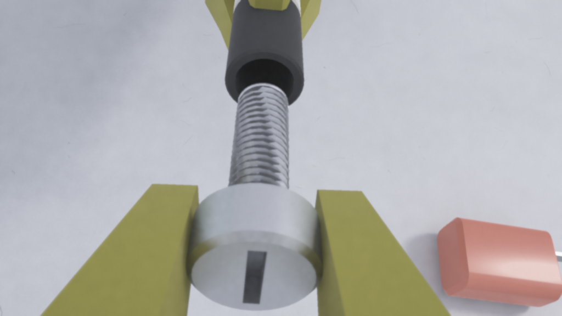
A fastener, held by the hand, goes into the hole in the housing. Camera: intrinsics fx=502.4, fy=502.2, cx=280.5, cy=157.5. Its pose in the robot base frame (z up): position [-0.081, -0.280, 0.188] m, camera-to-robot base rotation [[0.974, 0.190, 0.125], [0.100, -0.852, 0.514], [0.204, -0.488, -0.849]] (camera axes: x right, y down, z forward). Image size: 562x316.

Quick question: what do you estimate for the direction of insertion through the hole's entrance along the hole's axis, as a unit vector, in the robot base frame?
[-0.05, 0.97, -0.25]
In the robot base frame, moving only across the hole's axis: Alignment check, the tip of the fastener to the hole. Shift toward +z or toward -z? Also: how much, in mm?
+z, 2 mm
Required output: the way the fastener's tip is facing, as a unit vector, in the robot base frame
[-0.04, 0.96, -0.27]
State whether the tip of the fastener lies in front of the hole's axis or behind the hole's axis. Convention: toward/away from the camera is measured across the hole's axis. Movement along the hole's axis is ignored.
behind
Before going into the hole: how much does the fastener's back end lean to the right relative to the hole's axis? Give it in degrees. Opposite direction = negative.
0
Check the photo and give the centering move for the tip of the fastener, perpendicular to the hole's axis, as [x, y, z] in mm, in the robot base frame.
[-0.3, 0.6, 2.5]
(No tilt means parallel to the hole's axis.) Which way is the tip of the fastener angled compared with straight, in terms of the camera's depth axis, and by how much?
Away from the camera, 2°
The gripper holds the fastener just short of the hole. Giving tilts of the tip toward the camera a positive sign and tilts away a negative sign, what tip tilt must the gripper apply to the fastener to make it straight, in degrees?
+2°
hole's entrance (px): (264, 83)
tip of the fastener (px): (263, 102)
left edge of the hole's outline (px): (234, 82)
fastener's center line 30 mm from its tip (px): (254, 266)
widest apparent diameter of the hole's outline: 60 px
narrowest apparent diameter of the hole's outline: 48 px
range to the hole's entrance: 7.8 cm
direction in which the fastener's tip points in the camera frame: [0.01, -0.69, 0.72]
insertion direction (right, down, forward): [0.00, -0.71, 0.70]
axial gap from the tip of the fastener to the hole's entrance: 1 mm
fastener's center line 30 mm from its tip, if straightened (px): (256, 271)
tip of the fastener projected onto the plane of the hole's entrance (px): (263, 97)
